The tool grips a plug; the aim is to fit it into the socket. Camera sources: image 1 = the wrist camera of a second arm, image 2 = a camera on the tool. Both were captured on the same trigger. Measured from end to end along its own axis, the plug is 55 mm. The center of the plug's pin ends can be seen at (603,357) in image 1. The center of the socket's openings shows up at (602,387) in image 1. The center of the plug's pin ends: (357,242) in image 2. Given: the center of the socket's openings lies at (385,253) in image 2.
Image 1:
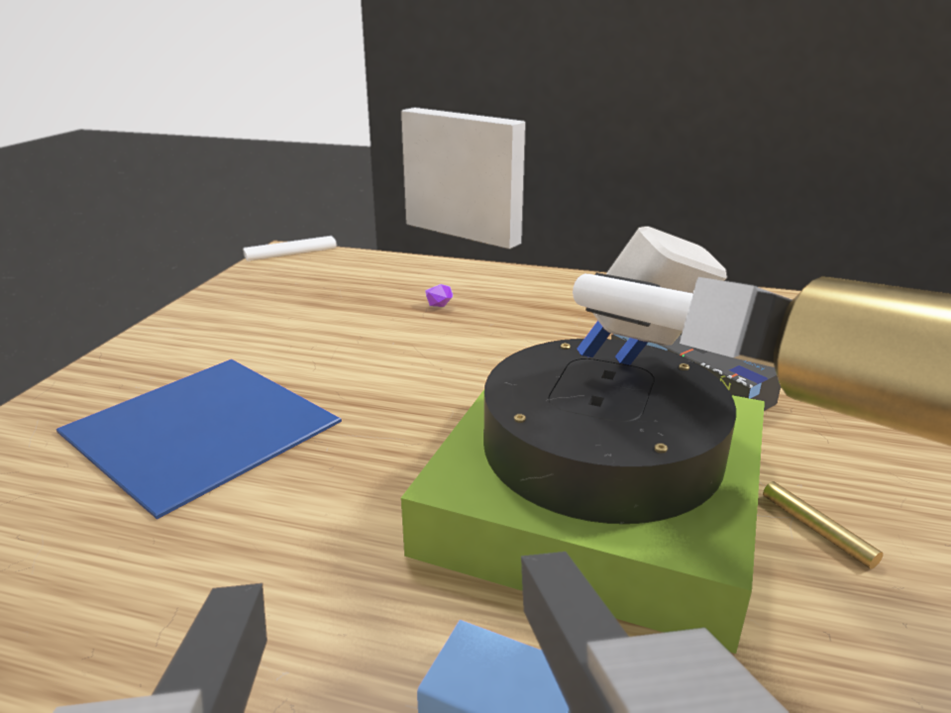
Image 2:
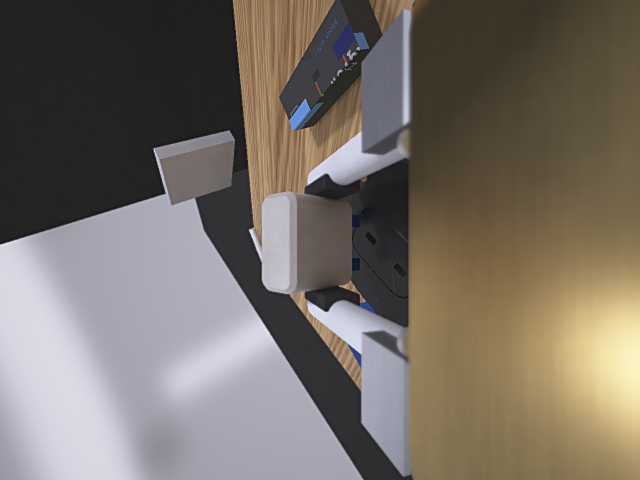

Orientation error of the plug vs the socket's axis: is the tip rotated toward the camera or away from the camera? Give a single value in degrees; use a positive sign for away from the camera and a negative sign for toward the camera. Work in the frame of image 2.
25
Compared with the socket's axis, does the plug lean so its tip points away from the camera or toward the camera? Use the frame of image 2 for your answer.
away
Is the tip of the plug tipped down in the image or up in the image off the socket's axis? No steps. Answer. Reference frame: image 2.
down
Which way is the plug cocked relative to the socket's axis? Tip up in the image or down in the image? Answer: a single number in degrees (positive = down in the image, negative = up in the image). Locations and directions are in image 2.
15
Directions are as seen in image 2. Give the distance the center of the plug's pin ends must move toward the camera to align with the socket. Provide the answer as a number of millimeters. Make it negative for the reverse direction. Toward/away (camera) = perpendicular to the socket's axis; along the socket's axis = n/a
8
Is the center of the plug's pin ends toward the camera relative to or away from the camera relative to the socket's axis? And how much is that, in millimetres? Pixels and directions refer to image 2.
away, 8 mm
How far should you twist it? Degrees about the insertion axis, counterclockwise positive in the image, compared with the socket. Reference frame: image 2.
+43
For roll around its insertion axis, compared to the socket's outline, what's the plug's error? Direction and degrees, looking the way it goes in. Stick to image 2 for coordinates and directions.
Clockwise 43°
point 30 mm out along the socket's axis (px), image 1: (609,318)
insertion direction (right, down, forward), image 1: [0.00, 0.89, 0.46]
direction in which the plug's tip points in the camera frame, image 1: [-0.48, 0.74, 0.48]
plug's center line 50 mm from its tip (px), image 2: (284,242)
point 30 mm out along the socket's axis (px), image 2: (339,280)
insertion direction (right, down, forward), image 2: [0.81, -0.39, 0.44]
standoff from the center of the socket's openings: 6 mm
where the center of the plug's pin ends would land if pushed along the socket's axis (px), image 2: (365,238)
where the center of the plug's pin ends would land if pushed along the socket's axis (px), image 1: (602,370)
